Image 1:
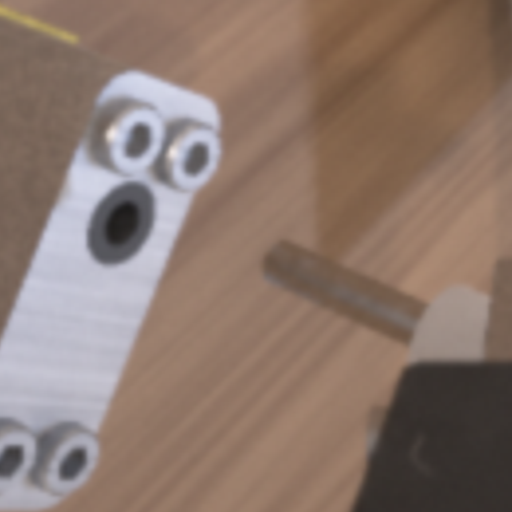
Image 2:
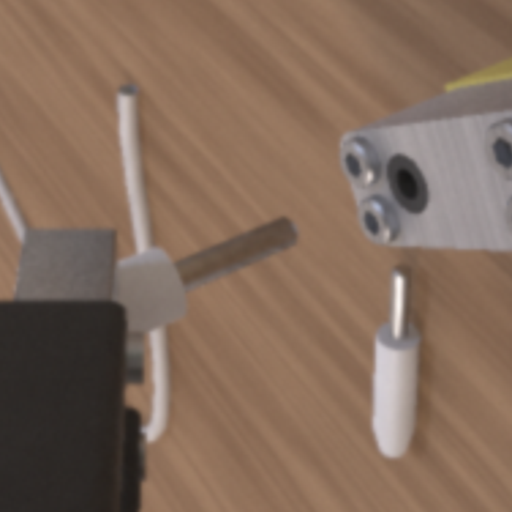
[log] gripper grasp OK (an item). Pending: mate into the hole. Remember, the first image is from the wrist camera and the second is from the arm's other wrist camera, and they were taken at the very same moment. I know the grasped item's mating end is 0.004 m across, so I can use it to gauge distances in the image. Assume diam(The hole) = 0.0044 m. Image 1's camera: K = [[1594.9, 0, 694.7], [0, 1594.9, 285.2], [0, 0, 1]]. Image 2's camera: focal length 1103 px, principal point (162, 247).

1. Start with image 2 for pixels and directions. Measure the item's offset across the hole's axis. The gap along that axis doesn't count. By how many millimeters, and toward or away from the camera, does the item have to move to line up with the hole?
2.7 mm toward the camera.

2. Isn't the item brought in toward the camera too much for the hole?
No

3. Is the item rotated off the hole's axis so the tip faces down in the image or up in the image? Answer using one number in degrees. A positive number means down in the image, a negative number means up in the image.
0

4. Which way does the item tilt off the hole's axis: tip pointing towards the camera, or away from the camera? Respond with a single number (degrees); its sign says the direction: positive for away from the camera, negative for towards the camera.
0
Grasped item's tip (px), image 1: (273, 259)
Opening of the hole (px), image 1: (122, 223)
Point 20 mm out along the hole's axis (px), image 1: (294, 304)
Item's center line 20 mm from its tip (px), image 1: (461, 344)
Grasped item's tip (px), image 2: (292, 229)
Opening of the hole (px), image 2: (407, 184)
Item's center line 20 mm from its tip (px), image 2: (153, 288)
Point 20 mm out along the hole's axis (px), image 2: (278, 240)
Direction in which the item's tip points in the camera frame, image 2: [0.87, -0.36, 0.34]
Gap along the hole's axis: 16.3 mm
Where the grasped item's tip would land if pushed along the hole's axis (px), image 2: (395, 184)
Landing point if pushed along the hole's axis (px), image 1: (133, 195)

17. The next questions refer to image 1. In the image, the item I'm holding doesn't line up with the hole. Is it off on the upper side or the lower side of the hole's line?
upper
